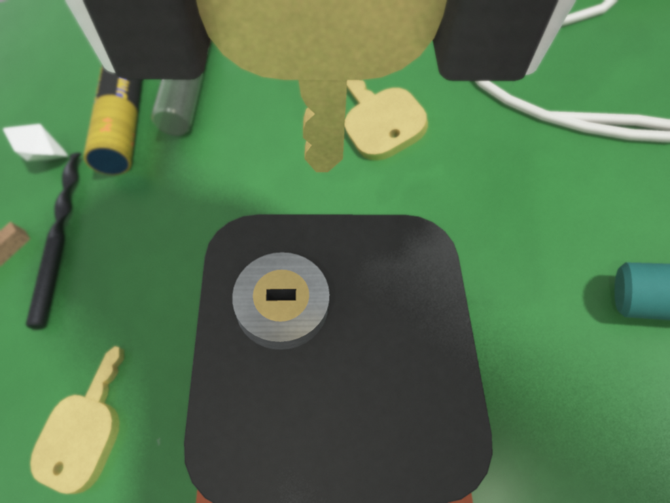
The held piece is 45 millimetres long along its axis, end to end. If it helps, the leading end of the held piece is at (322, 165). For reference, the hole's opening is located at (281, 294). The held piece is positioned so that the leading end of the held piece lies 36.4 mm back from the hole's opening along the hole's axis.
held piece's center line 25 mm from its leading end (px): (321, 18)
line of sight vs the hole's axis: 23 degrees
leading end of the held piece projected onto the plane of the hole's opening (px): (316, 267)
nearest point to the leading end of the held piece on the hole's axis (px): (271, 199)
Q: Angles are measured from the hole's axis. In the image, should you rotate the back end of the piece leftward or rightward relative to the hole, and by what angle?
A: Rightward, 2°
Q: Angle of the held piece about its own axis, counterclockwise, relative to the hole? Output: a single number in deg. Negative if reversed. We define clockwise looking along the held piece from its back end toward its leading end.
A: -1
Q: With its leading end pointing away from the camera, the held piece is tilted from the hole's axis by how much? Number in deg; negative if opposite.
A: -2
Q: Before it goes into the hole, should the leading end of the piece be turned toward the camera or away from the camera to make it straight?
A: away
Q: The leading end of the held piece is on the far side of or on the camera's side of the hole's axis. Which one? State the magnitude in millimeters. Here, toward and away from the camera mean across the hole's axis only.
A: far side, 6.6 mm
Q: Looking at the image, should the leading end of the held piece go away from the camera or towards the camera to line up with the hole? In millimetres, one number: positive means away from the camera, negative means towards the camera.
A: -6.6
